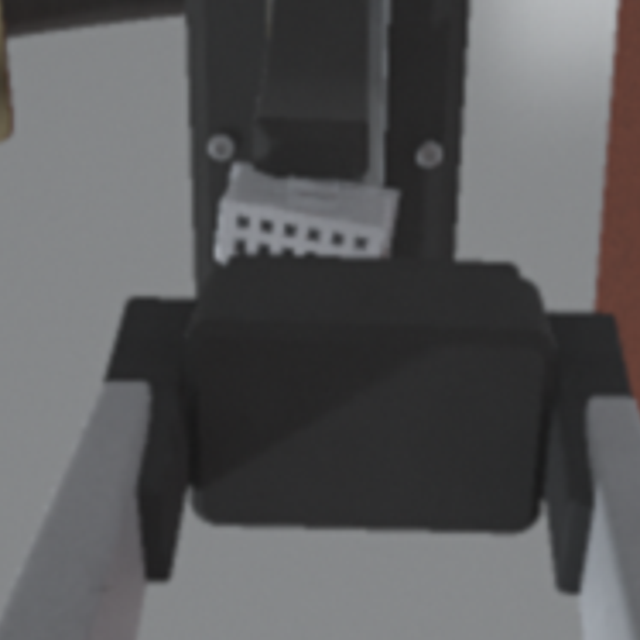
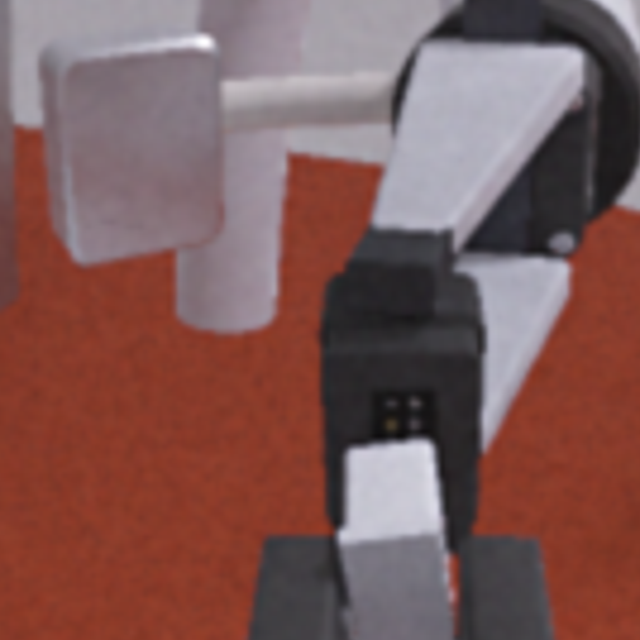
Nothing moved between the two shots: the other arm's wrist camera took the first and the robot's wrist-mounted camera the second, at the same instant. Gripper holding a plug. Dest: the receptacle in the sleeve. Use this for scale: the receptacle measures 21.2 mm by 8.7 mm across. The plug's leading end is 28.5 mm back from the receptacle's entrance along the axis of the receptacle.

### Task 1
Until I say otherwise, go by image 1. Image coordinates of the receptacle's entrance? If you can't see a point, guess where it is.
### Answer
[372, 337]

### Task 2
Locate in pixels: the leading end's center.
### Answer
[300, 244]

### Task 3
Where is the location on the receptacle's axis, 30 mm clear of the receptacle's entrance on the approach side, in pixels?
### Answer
[374, 246]

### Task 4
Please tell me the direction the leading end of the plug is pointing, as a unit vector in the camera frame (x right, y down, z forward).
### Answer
[-0.02, 0.44, -0.90]

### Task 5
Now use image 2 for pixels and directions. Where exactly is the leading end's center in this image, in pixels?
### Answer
[400, 527]

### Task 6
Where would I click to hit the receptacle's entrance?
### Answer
[402, 461]

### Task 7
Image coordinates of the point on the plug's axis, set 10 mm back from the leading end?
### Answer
[403, 589]

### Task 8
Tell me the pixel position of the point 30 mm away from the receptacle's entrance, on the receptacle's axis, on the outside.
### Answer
[404, 606]

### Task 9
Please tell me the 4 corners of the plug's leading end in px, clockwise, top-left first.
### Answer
[345, 449], [430, 438], [451, 598], [374, 606]

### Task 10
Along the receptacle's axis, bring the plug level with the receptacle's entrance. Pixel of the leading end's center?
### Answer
[399, 396]

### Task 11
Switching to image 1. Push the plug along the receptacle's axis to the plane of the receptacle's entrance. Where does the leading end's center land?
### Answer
[285, 330]

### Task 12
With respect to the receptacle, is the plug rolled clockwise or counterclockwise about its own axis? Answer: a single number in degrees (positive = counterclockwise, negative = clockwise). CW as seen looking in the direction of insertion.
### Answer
7

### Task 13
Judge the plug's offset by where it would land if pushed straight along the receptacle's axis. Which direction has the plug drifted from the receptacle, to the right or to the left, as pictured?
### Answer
It has drifted to the left.

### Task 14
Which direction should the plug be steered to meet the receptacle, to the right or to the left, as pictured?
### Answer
It should be steered to the right.

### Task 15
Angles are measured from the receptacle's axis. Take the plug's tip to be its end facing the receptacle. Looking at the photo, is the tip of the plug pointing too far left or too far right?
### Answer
It's pointing too far left.

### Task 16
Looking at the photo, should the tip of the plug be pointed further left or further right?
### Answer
It should be pointed further right.

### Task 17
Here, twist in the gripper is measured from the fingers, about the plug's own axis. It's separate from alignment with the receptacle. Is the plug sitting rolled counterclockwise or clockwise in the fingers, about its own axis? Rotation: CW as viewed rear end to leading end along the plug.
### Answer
Counterclockwise

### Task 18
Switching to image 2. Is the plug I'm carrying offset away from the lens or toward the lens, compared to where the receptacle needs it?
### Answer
It's offset toward the lens.

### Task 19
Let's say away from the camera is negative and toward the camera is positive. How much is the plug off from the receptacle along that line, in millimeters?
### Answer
+9.4 mm
